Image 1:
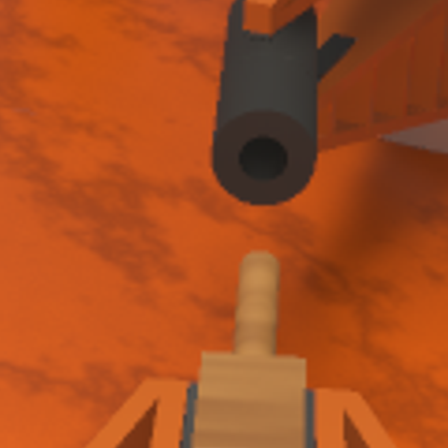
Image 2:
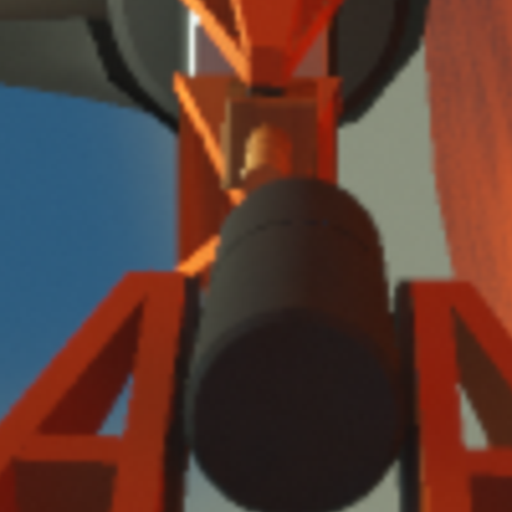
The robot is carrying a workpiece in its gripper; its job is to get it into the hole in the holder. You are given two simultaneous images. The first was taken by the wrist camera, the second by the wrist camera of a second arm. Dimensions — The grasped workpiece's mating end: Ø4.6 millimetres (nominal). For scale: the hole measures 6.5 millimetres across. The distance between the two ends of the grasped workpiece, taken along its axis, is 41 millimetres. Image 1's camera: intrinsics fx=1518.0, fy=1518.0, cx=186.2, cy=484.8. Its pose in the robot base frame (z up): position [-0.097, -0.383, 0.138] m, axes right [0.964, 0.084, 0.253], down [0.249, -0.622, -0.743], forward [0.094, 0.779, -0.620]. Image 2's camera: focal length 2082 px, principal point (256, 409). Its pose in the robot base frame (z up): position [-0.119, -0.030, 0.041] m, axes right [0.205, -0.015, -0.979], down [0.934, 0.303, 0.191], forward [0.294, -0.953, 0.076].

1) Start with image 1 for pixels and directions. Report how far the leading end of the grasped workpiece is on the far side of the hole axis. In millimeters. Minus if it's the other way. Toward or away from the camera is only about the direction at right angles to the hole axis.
-4
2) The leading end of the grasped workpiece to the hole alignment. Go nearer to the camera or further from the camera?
further
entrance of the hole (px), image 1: (263, 159)
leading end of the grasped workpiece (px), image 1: (259, 268)
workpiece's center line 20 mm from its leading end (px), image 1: (253, 369)
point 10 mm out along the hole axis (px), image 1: (260, 195)
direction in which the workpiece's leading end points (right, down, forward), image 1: [0.07, -0.63, 0.77]
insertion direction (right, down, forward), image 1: [0.07, -0.63, 0.77]
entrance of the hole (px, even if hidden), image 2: (299, 259)
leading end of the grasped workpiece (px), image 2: (264, 187)
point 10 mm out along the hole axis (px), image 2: (300, 234)
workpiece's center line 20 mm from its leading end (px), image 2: (269, 152)
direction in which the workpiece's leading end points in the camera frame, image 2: [-0.03, 0.29, -0.96]
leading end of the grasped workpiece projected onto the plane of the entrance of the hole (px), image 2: (255, 263)
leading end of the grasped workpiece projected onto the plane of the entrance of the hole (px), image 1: (268, 133)
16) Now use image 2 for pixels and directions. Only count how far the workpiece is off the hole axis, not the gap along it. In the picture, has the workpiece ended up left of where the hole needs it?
Yes
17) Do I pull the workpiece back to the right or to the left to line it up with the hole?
right
